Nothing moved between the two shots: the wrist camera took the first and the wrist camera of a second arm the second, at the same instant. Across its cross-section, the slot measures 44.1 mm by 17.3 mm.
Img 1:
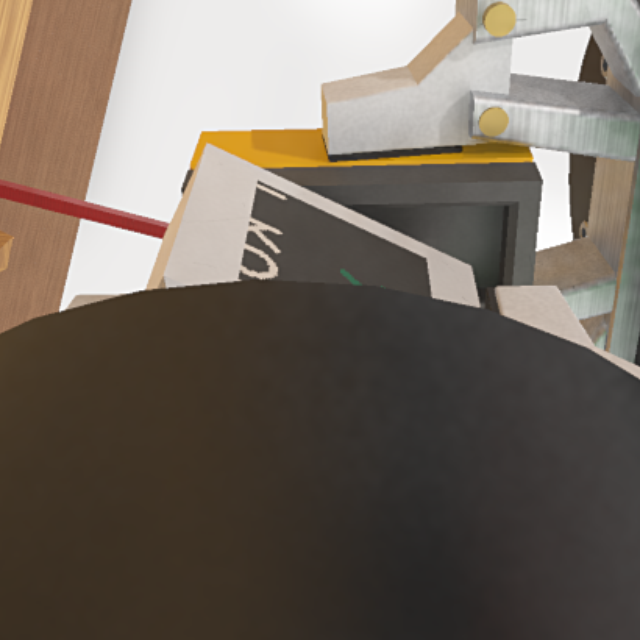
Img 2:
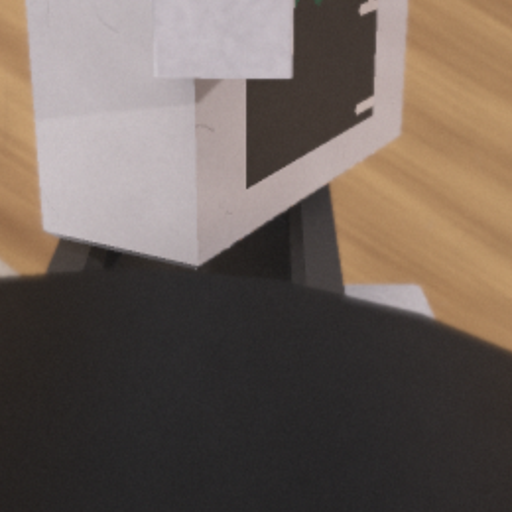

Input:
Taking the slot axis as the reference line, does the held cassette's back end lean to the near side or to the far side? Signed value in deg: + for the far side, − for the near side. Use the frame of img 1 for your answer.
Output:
+0.1

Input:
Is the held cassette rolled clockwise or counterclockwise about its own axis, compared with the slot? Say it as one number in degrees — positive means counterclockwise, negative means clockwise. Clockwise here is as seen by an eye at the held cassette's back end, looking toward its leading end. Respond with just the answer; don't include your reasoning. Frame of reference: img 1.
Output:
-28.8

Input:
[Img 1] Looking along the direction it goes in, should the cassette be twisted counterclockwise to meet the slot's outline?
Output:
Yes.

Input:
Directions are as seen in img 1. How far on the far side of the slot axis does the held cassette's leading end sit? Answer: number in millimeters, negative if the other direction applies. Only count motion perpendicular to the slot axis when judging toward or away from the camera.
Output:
-3.7

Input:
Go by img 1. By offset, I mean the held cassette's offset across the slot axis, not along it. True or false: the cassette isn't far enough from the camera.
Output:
True

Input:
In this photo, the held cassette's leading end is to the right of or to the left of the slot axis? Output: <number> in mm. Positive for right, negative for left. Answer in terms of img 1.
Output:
-6.6

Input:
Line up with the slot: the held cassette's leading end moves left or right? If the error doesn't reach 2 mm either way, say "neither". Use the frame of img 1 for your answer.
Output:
right

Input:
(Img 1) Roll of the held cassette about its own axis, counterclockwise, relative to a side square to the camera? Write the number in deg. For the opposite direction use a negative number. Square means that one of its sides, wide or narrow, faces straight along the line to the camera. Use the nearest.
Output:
-23.6

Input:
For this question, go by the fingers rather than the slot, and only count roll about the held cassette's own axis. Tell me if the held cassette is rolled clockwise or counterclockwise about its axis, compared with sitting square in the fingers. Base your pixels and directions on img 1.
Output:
clockwise
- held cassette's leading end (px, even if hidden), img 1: (319, 247)
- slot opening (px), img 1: (362, 262)
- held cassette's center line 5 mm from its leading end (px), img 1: (318, 264)
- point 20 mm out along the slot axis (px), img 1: (364, 335)
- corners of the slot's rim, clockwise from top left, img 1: (214, 215), (510, 208), (502, 307), (225, 312)
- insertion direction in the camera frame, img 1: [0.01, -0.55, 0.84]
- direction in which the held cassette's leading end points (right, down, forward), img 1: [0.01, -0.55, 0.84]
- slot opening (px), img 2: (200, 227)
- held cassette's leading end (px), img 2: (242, 184)
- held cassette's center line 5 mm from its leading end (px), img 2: (242, 136)
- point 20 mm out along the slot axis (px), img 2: (197, 19)
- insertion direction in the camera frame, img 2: [-0.01, 0.91, 0.41]
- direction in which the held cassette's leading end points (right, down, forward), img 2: [-0.01, 0.91, 0.41]
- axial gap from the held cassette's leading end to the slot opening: 2.2 mm
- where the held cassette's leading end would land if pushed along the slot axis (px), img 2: (242, 204)
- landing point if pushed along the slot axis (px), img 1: (320, 240)
